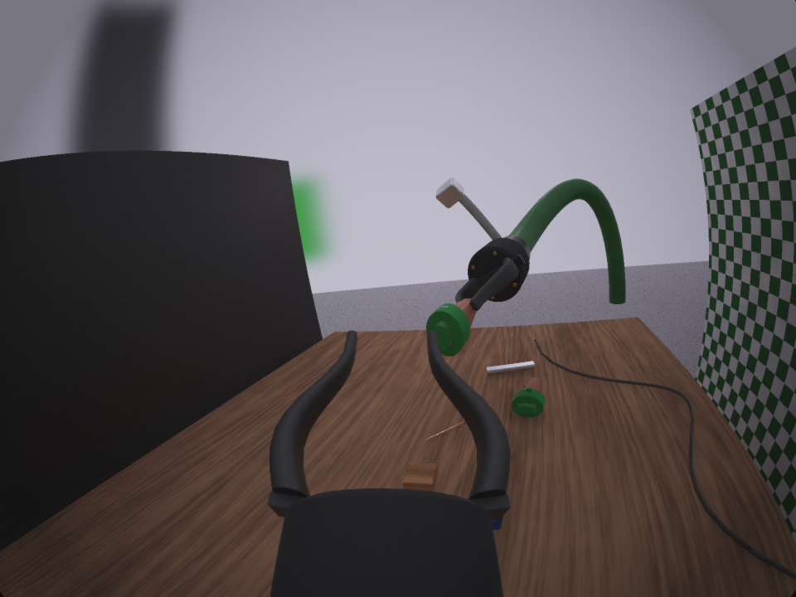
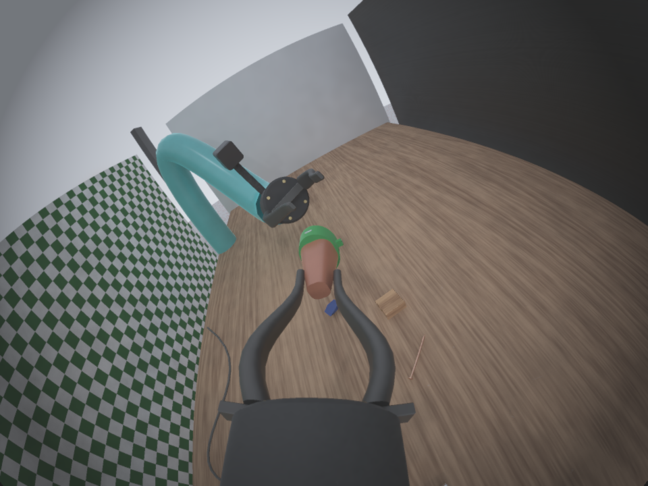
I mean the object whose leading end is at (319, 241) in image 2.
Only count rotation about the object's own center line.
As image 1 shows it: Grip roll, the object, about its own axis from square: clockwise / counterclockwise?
Clockwise
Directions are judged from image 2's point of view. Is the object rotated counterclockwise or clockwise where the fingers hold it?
Counterclockwise
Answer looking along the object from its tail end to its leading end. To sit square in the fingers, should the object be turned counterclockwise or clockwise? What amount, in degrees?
27 deg clockwise
